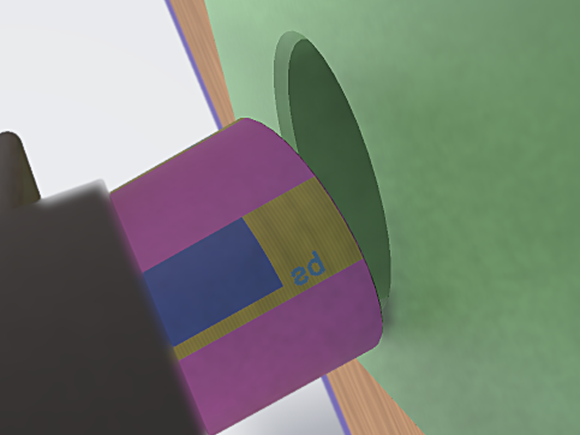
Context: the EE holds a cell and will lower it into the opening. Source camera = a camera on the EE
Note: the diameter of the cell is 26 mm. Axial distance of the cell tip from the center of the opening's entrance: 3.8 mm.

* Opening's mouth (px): [326, 175]
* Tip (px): [303, 233]
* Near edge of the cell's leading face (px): [349, 219]
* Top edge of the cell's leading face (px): [238, 118]
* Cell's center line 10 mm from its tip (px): [214, 282]
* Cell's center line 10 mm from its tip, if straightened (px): [205, 264]
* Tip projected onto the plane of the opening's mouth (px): [341, 220]
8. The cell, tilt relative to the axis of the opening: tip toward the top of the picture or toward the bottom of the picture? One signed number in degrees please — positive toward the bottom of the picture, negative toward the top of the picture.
-11
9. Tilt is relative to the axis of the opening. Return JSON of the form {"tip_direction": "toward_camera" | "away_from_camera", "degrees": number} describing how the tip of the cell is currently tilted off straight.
{"tip_direction": "away_from_camera", "degrees": 5}
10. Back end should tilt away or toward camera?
away
